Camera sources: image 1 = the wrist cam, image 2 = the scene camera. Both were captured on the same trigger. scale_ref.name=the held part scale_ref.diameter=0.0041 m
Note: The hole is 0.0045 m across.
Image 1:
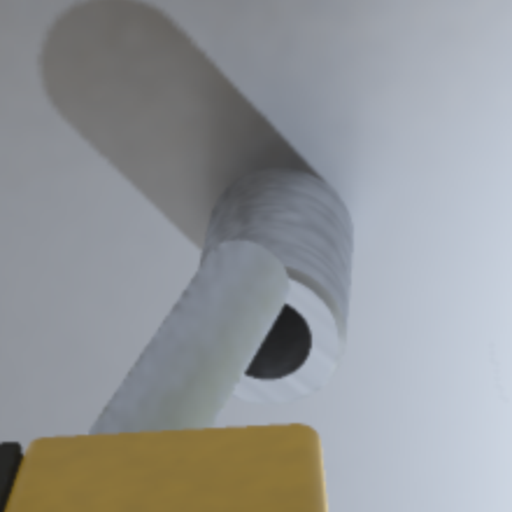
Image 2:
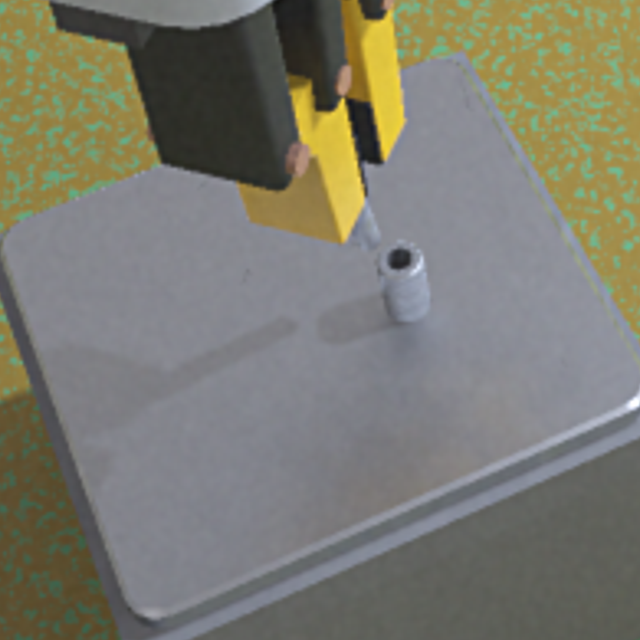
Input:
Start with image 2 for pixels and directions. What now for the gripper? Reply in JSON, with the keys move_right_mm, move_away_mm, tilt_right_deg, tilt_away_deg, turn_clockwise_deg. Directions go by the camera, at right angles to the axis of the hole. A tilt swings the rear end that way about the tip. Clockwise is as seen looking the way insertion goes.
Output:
{"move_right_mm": 4.3, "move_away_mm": -2.5, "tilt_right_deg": 4, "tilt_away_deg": 13, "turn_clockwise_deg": 0}

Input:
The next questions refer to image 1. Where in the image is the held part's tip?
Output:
(246, 279)

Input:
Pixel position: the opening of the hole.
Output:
(265, 339)

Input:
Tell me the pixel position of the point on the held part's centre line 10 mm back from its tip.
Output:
(171, 398)

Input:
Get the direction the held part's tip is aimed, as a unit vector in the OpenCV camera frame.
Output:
[0.17, -0.54, 0.82]

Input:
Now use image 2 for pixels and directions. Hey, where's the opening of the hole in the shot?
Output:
(399, 259)

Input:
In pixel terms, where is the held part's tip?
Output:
(368, 239)

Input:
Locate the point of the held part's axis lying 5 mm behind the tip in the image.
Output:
(363, 227)

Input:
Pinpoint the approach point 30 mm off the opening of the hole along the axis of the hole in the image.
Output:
(376, 141)

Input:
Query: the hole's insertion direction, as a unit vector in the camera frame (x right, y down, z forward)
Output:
[0.09, 0.74, 0.66]

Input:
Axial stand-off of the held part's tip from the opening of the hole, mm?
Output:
3.6 mm

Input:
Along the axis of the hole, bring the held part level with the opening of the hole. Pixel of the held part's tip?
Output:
(371, 253)

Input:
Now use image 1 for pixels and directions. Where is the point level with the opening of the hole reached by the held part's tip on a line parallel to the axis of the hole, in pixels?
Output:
(252, 246)

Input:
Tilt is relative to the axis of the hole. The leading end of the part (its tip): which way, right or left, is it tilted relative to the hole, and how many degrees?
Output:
Right, 12°

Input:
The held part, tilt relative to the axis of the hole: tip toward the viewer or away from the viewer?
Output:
Toward

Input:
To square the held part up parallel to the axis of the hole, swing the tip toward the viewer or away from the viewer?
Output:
Away
